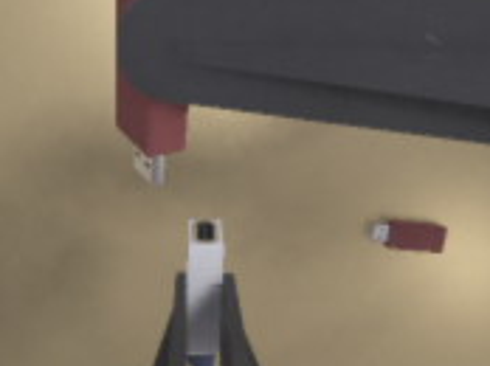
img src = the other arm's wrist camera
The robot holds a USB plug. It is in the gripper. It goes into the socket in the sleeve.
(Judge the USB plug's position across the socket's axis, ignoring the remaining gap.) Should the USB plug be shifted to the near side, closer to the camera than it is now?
No
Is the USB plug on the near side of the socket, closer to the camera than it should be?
Yes
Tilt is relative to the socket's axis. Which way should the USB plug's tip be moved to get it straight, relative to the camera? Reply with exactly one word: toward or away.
toward
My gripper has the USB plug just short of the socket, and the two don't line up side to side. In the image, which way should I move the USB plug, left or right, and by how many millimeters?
Right, 10.4 mm
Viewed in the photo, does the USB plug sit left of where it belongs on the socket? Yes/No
Yes
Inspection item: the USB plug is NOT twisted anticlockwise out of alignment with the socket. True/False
False
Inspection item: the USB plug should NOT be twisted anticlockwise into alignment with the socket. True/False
True
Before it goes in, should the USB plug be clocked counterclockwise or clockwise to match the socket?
clockwise
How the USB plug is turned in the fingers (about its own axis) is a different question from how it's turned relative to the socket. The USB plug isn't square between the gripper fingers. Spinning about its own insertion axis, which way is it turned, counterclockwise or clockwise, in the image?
counterclockwise
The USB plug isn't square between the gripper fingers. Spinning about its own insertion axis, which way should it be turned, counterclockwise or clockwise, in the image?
clockwise
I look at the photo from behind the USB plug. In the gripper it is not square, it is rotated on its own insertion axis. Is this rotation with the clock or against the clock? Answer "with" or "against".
against
